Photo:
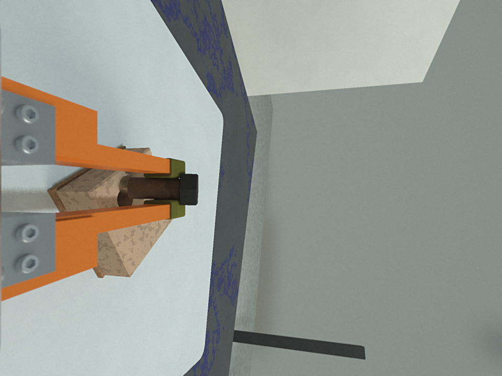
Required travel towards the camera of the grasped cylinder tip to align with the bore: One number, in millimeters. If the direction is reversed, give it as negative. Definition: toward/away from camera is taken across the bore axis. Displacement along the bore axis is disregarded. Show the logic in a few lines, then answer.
Tip at (130, 187), bore at (125, 199)
Gap along the axis ≈ 3.3 mm
Pushed straight in, it lands at (125, 187)
Its miss has a component of 0.1 px farther from the camera
Scale that way ≈ 1.19 px/mm
Offset = 0.1 / 1.19 = 0.1 mm
So: 0.1
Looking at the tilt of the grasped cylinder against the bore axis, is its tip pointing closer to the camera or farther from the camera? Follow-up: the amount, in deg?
closer, 22°
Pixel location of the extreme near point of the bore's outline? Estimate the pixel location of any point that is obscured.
(117, 199)
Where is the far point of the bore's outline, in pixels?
(133, 198)
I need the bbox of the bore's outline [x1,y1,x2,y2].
[117, 187, 133, 210]
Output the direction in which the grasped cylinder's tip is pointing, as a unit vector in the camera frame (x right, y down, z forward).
[-0.99, -0.03, -0.16]
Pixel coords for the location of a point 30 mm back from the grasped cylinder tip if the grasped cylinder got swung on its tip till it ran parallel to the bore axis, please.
(177, 187)
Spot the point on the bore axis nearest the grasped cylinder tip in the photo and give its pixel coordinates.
(130, 199)
